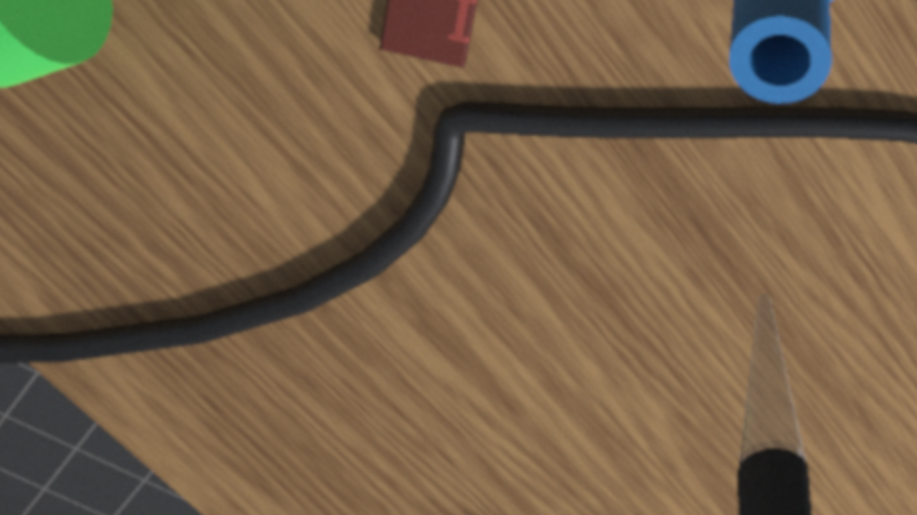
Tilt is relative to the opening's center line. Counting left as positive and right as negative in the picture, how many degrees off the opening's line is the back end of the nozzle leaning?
-3°
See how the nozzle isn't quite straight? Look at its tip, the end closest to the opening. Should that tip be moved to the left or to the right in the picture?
Right
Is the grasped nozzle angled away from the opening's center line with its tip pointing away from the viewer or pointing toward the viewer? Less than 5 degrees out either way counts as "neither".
neither
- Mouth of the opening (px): [780, 60]
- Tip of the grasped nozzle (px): [763, 298]
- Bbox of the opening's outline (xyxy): [749, 34, 811, 86]
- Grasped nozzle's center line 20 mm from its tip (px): [772, 455]
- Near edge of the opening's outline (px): [781, 34]
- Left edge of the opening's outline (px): [749, 59]
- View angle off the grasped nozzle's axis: 41 degrees
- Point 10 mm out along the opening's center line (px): [779, 107]
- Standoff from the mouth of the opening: 42.6 mm
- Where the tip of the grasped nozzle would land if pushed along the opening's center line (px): [771, 58]
